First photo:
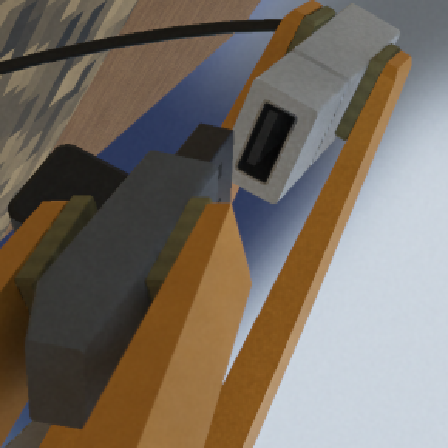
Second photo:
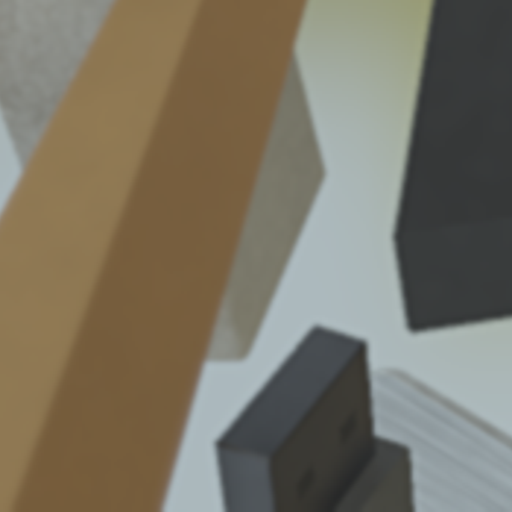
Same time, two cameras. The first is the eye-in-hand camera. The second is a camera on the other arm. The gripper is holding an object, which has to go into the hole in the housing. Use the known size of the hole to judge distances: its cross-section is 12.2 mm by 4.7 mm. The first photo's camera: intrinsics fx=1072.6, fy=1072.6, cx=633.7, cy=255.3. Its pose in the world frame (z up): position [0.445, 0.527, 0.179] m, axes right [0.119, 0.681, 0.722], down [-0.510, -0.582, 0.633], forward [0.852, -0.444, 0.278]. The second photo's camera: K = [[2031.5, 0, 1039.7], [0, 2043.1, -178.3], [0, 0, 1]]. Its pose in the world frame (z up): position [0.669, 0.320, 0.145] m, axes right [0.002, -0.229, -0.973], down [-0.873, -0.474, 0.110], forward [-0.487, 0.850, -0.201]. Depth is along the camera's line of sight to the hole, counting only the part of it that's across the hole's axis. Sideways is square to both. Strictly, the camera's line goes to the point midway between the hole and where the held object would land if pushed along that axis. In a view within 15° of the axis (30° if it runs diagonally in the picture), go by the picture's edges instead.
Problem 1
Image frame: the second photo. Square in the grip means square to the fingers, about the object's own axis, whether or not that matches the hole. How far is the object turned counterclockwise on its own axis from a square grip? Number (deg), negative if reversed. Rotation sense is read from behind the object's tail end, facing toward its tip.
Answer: -13
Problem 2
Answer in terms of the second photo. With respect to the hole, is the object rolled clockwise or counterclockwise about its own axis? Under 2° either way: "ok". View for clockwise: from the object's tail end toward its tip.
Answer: Counterclockwise
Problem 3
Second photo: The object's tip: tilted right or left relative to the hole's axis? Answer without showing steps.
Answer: Right
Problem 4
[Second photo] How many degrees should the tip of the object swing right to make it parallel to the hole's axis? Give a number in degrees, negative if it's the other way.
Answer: -6
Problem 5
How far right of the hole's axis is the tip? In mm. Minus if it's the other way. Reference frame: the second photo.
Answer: 2.4
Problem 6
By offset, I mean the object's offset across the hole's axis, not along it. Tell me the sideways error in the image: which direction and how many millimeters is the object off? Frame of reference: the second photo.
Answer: Right, 2.4 mm
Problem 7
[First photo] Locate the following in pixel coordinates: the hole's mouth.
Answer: [265, 143]
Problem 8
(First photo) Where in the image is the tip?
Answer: [215, 165]
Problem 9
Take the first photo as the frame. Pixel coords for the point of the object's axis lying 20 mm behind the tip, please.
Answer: [158, 244]
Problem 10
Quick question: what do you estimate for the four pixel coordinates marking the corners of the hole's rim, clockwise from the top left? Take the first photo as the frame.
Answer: [265, 101], [295, 117], [265, 183], [236, 168]
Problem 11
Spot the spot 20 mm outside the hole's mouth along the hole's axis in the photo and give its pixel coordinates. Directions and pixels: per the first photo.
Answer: [204, 200]
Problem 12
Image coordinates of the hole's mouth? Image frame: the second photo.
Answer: [214, 260]
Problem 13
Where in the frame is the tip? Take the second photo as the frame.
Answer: [293, 388]
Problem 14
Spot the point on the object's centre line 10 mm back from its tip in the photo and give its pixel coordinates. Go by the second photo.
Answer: [303, 486]
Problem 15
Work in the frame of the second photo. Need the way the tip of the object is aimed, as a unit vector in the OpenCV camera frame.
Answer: [0.11, -0.85, -0.52]
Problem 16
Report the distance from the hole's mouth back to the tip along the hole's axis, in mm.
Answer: 13.9
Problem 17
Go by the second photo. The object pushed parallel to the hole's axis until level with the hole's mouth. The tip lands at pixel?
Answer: [251, 243]
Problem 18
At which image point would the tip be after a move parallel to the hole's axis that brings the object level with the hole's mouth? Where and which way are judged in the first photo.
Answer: [257, 128]
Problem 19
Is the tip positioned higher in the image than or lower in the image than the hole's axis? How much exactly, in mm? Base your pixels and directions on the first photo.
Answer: 2.3 mm higher
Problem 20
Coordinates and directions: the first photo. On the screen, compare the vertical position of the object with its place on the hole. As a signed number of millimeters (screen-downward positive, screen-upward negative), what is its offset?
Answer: -2.3 mm
